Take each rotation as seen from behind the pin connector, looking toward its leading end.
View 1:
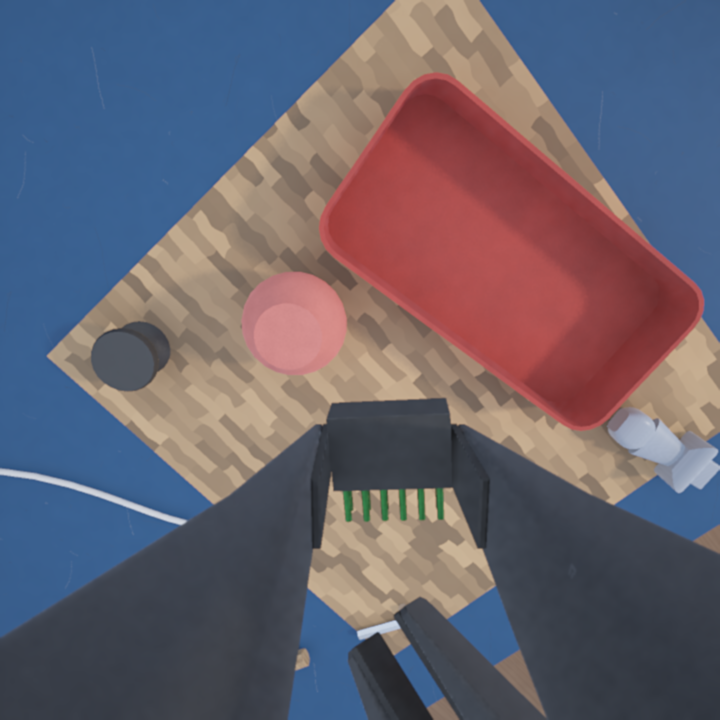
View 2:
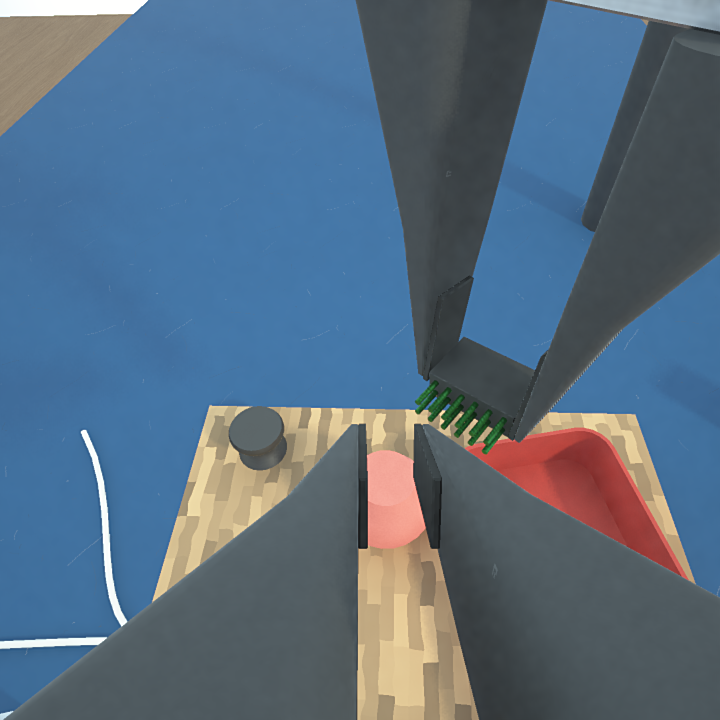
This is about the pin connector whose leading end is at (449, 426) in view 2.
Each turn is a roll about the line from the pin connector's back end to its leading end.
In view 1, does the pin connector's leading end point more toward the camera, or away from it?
away

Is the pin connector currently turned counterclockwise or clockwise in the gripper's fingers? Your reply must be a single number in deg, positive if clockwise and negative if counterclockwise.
4
